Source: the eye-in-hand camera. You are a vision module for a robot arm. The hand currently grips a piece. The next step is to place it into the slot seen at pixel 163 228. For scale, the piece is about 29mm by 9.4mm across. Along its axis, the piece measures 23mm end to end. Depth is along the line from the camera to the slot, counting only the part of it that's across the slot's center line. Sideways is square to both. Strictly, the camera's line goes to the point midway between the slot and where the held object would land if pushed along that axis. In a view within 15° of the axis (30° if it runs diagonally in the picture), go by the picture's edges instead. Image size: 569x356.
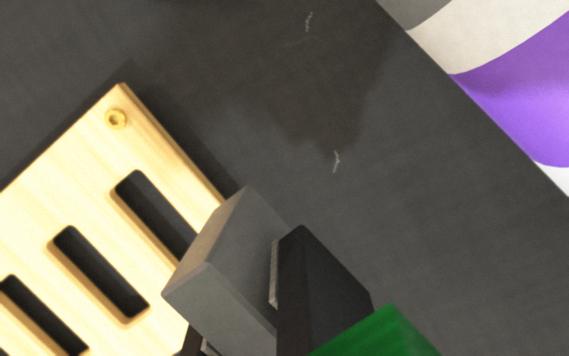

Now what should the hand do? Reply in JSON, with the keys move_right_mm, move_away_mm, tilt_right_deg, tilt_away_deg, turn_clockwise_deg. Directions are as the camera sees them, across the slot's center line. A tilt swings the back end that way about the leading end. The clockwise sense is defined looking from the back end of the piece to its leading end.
{"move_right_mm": -24.7, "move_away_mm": 23.4, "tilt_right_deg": 0, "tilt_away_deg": -6, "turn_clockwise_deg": 1}
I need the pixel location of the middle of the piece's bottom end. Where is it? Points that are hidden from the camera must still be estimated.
(284, 254)
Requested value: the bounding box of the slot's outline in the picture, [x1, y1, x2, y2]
[103, 167, 221, 284]
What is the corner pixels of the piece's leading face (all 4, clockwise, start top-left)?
(217, 210), (249, 186), (349, 296), (315, 314)
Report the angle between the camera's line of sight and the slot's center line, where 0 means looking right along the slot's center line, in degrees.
34
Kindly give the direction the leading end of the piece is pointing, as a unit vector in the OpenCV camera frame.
[0.16, -0.41, 0.90]
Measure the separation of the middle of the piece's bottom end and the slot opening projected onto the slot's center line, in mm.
24
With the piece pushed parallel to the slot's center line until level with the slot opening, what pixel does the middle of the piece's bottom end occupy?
(295, 202)
